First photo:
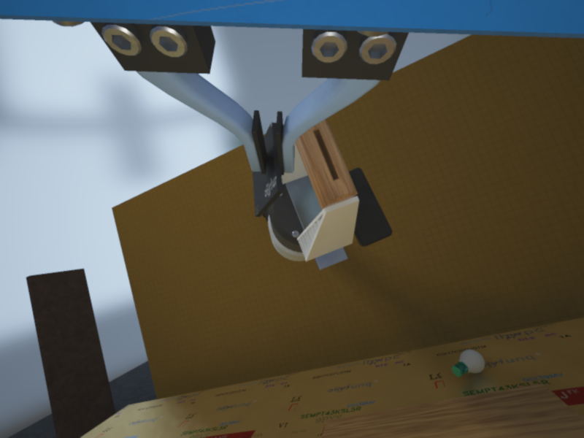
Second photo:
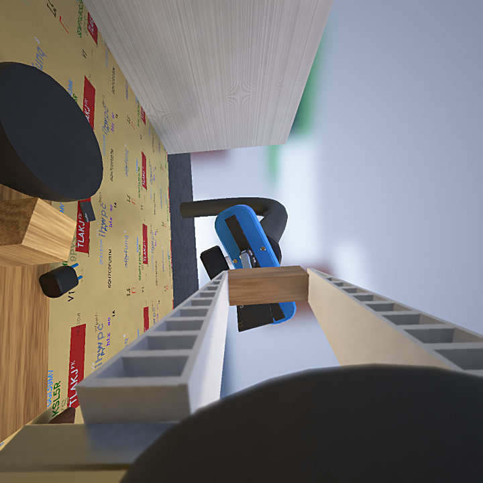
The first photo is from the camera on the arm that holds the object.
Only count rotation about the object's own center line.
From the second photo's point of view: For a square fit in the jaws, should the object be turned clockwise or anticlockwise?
Anticlockwise
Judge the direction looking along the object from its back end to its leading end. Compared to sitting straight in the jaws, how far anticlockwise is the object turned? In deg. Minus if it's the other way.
8.6
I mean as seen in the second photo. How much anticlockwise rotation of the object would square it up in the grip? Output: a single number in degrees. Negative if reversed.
8.6
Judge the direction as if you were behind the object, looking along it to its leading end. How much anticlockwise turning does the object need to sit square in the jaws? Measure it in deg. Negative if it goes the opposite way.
-8.6
